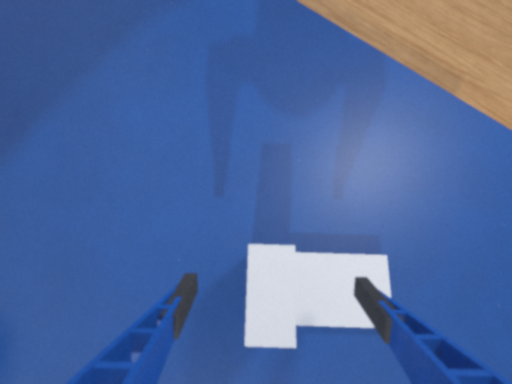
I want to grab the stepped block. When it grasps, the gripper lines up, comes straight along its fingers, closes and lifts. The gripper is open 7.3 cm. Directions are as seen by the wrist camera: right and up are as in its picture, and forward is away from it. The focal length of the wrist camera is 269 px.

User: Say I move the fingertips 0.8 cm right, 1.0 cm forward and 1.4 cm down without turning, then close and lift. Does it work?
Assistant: Yes.

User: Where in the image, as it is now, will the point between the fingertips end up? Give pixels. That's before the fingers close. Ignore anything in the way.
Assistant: (290, 306)
